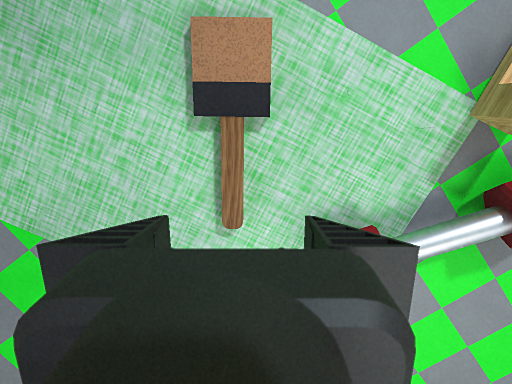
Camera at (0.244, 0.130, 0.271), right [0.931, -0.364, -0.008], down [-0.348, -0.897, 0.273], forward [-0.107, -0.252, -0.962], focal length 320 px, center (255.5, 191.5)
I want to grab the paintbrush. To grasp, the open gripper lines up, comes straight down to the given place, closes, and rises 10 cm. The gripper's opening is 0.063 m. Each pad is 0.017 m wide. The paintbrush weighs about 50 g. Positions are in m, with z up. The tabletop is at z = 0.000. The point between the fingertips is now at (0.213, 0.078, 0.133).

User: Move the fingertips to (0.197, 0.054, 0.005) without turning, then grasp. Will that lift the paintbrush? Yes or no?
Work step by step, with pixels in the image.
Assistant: Open fingertips: (204, 204) and (276, 204)
Their height above the table: 0.005 m
Way in: clear.
The fingers overlap it by 0.007 m from their tips.
Width at the pads: 0.018 m
Once gripped, the pads press on it head-on.
Weight: about 50 g
Center of mass: (232, 106), 0.083 m horizontally from the middle of where it's gripped
The pads can hold that.
Answer: Yes
